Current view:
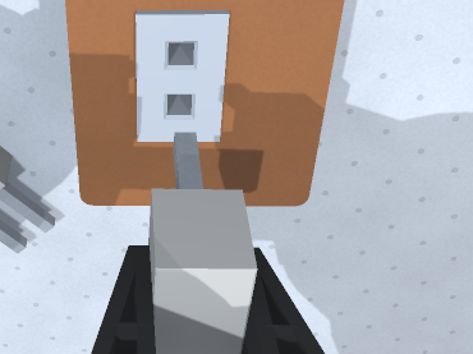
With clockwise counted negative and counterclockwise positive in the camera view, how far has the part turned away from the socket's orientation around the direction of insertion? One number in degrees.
-2.5°

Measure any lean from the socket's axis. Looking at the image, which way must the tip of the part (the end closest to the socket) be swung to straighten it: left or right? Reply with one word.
right

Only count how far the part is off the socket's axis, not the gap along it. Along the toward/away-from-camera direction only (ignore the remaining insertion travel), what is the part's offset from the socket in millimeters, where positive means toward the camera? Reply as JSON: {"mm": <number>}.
{"mm": 2.2}
